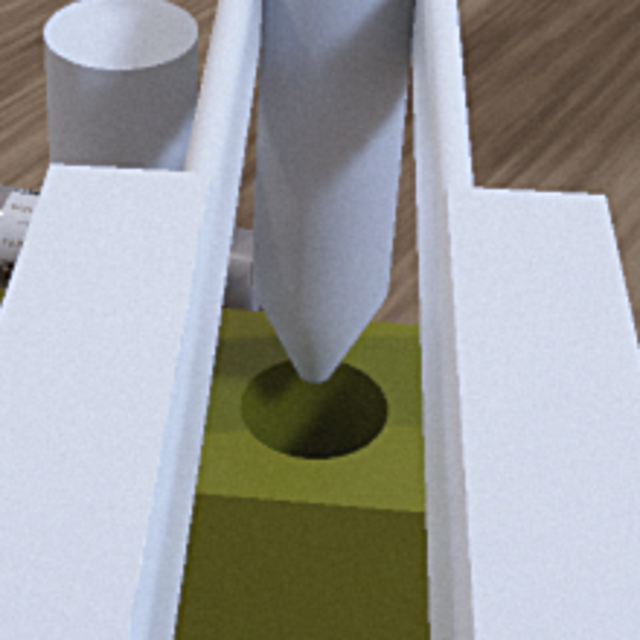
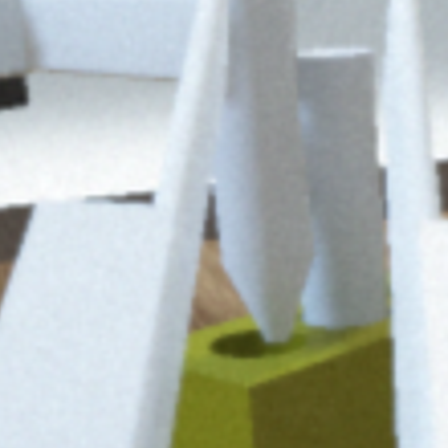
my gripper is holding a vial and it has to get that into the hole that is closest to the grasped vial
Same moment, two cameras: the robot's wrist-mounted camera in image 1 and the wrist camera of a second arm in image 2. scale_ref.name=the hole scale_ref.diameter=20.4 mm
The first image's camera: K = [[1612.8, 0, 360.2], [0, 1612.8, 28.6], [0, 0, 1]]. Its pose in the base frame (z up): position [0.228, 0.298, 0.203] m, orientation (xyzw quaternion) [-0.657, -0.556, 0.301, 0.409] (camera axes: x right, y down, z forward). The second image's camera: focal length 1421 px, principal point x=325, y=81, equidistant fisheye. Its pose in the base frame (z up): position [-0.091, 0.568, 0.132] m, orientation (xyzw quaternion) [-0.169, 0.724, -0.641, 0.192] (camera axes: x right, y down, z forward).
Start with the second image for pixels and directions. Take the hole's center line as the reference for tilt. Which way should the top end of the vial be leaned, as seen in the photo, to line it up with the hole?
Right
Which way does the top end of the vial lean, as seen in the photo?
Left
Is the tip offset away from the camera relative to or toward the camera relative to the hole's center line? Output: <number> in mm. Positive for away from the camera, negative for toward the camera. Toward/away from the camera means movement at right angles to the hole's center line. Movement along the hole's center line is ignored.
-4
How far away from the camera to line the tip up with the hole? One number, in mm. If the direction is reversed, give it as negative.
4
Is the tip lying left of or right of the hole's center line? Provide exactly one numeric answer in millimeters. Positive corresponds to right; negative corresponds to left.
4
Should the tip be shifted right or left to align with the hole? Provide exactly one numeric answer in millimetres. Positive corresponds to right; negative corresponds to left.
-4
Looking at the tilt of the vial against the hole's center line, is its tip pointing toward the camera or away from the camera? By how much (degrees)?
Toward, 2.0°
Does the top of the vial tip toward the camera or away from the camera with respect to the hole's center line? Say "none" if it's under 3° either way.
none
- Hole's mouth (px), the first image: x=314, y=406
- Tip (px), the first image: x=314, y=370
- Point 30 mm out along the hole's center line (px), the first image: x=325, y=229
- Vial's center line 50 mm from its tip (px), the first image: x=333, y=74
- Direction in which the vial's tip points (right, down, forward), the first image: [-0.06, 0.85, 0.53]
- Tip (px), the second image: x=278, y=339
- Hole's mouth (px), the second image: x=258, y=343
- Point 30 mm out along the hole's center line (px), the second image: x=247, y=199
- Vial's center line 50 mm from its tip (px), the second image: x=250, y=93
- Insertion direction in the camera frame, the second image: [0.06, 0.99, 0.11]
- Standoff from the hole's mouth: 2 mm
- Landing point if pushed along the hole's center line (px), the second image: x=278, y=346
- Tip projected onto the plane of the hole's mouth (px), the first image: x=313, y=379
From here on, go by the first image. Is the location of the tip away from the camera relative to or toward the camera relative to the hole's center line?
Away
